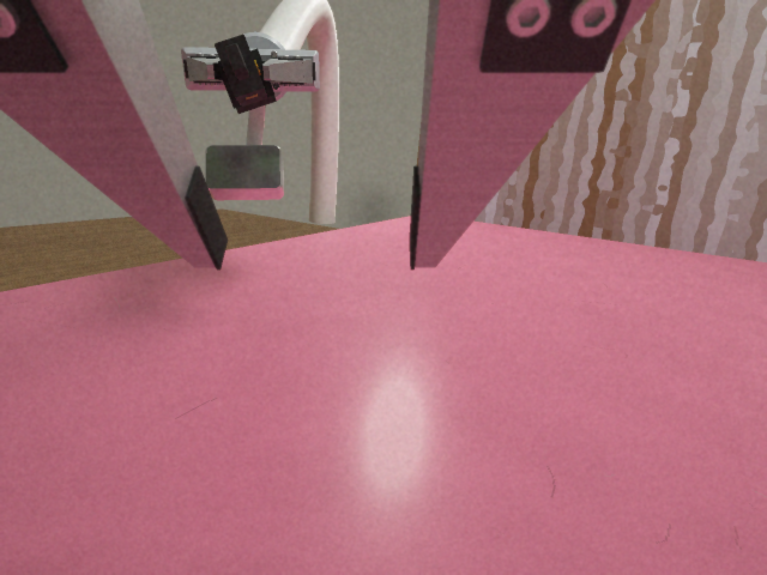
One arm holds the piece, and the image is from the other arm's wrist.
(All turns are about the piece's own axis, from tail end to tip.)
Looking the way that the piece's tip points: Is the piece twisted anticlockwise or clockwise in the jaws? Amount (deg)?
Clockwise, 19°

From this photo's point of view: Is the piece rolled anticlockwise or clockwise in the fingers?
Anticlockwise
